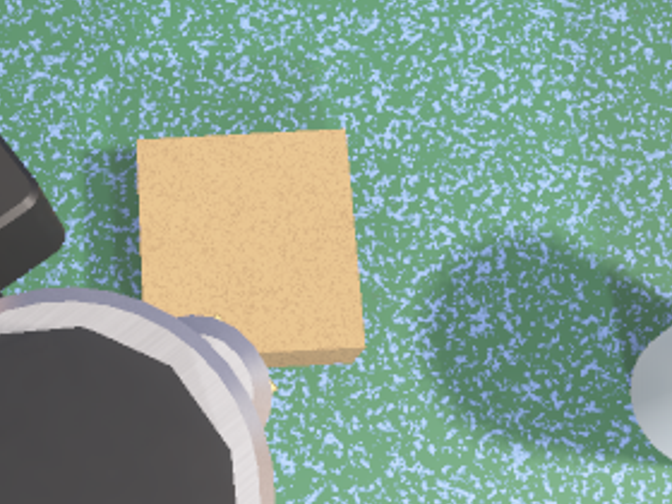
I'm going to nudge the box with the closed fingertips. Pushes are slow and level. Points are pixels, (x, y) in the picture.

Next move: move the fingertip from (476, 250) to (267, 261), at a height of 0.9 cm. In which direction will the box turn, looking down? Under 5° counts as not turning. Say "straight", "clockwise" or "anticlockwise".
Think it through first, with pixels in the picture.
In the picture, it goes mostly left.
The center of mass is at (246, 253). Projected to the push's height, it's at (245, 258).
The push's line passes through the center of mass.
Pushing left, through the center of mass, slides it with almost no turn.
Answer: straight
